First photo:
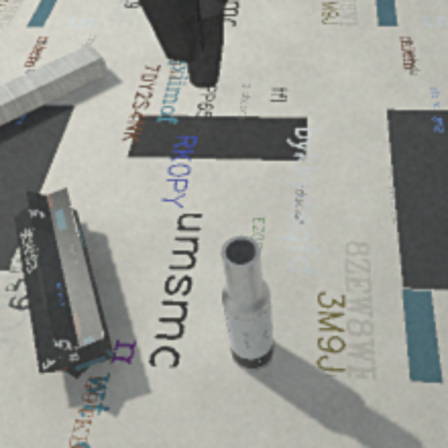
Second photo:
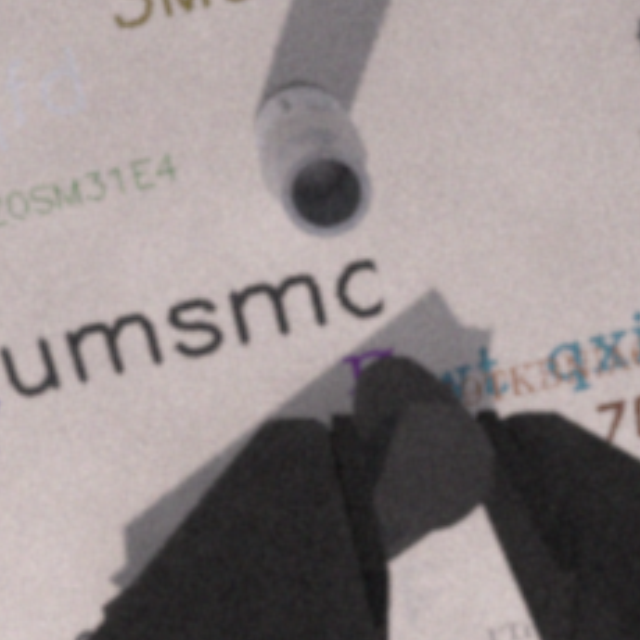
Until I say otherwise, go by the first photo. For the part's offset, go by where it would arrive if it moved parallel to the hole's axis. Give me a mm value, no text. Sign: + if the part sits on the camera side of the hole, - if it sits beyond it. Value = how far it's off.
-1
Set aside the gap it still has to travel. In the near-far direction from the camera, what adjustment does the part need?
Move it nearer the camera.
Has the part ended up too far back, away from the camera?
Yes
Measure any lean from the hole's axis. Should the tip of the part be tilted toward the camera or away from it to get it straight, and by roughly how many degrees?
Toward the camera, 2°
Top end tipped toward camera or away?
toward
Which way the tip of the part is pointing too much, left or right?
It points too much to the left.
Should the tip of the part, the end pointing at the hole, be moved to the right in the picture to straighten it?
Yes
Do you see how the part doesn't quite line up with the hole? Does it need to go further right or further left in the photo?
It needs to go further right.
